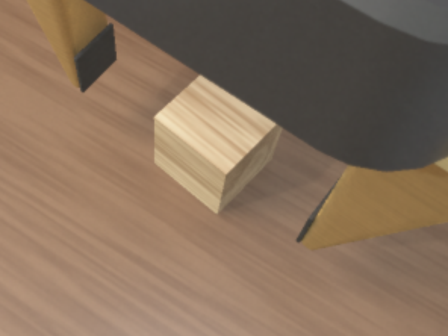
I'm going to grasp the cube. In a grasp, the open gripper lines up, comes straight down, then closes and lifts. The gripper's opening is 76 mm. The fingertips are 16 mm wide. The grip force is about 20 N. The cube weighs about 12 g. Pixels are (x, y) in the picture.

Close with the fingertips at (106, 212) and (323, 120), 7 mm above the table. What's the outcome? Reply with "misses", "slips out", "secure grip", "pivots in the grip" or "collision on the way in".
secure grip
